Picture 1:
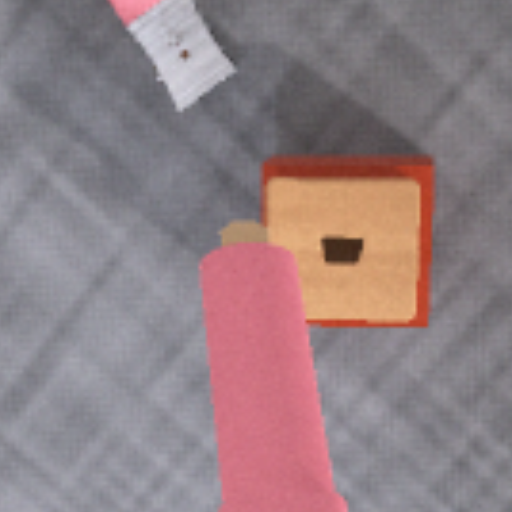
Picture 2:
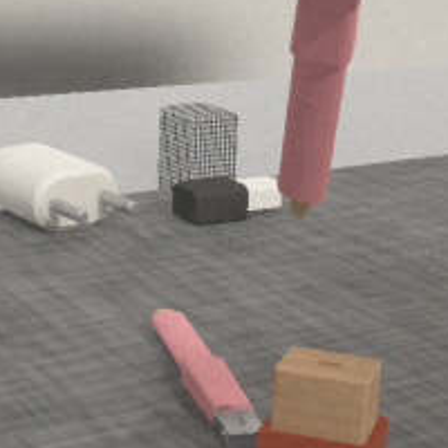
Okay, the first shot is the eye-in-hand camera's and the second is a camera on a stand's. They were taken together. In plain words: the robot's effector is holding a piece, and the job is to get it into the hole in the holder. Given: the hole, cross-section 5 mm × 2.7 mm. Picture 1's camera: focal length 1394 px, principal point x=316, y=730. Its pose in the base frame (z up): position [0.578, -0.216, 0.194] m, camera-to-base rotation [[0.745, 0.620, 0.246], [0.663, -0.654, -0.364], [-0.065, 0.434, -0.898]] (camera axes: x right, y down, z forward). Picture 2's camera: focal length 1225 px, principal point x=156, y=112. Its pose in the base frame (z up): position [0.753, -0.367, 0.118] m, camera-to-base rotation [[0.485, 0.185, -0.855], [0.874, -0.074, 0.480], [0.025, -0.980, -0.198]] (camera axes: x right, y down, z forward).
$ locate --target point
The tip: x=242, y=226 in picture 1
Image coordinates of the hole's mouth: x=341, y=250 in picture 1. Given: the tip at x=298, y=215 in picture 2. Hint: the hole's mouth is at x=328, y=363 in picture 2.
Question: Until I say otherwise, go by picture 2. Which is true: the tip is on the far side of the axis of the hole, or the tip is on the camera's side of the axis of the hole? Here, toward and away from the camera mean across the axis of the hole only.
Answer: Far side
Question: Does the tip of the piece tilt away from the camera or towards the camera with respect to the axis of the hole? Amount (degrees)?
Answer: Away, 34.8 degrees
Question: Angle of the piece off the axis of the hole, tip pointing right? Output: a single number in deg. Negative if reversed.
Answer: -3.5
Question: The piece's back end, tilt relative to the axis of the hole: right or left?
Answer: Right
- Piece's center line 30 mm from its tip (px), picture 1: x=271, y=444
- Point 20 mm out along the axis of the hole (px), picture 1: x=332, y=256
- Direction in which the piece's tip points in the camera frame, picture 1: [-0.11, -0.81, 0.58]
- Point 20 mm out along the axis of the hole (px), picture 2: x=336, y=256
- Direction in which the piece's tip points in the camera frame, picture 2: [-0.02, 0.75, 0.66]
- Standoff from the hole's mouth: 26.0 mm
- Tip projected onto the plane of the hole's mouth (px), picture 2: x=288, y=352
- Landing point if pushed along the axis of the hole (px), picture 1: x=269, y=222
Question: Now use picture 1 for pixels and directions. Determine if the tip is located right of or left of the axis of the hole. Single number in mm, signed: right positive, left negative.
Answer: -8.2
